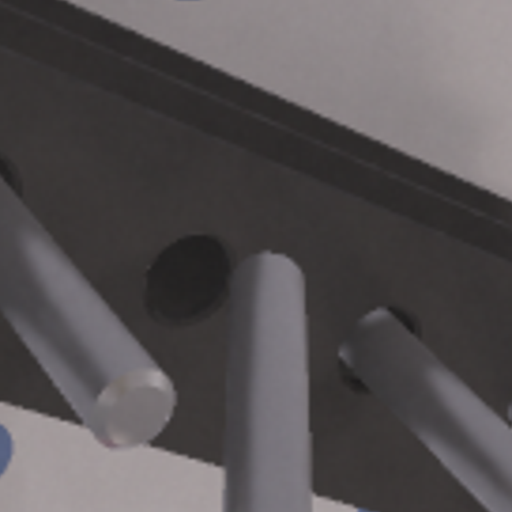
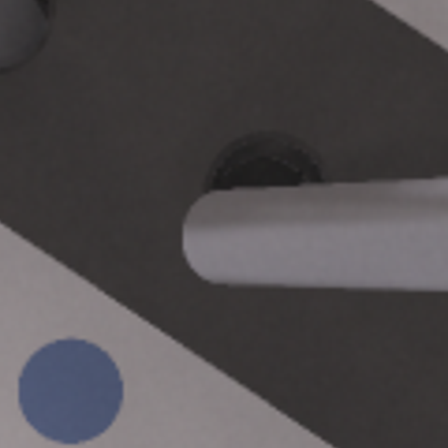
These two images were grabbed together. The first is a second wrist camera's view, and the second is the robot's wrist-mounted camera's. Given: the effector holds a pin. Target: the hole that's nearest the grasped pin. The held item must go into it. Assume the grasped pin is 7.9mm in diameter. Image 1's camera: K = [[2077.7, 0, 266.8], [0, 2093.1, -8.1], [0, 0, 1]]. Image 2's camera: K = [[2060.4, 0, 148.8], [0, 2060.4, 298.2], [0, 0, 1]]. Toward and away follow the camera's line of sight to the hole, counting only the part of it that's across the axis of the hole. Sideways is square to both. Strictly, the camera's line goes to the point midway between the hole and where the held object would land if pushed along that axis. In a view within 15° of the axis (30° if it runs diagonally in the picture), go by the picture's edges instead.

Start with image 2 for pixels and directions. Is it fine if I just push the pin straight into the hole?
Not yet. Swing the pin's tail end 28° left, pivoting on its tip. Shift the pin 4 mm right and 4 mm up in the image. Then push it straight in.

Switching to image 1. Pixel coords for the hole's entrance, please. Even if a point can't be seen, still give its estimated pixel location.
(190, 280)

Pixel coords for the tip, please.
(267, 281)

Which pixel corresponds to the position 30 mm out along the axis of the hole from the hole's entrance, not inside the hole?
(326, 430)

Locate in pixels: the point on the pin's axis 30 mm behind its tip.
(267, 450)

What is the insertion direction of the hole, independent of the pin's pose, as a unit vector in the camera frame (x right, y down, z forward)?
[-0.47, -0.37, 0.80]

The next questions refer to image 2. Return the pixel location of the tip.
(218, 237)

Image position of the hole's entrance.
(268, 196)

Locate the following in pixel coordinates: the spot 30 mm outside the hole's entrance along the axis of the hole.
(278, 171)

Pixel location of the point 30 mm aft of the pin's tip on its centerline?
(418, 235)

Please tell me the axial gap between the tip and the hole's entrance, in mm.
9 mm

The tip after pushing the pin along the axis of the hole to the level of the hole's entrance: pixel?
(218, 241)

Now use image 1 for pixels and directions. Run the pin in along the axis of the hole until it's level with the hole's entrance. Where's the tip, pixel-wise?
(226, 238)

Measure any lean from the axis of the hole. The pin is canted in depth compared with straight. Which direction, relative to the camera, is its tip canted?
Away from the camera

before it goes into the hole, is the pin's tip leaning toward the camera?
no
